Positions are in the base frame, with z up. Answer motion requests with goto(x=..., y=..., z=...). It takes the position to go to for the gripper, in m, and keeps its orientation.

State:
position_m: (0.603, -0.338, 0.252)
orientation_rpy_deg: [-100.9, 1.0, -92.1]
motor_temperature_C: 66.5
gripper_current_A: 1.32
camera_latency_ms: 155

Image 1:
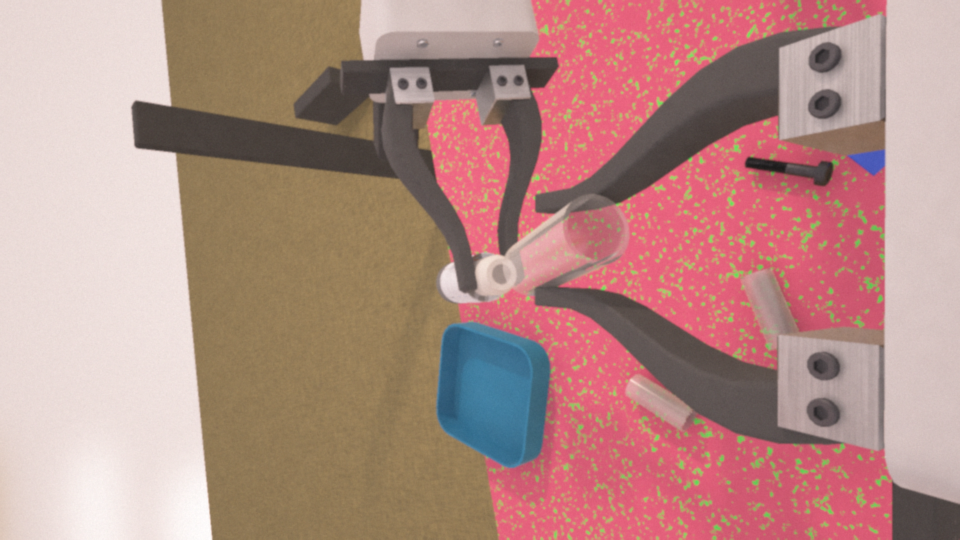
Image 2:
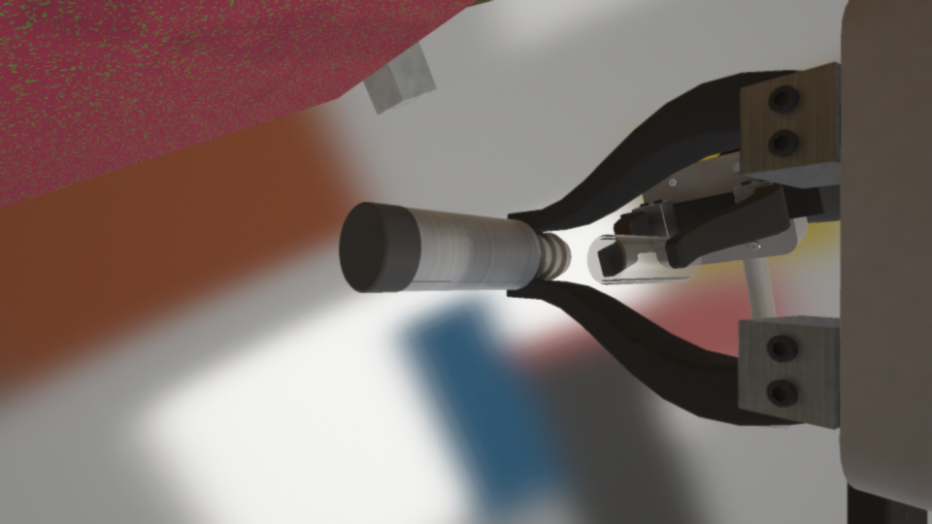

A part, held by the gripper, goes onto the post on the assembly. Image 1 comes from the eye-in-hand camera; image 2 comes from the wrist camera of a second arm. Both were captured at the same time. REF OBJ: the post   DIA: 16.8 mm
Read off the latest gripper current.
1.32 A
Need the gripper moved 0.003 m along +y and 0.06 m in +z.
goto(x=0.603, y=-0.335, z=0.312)
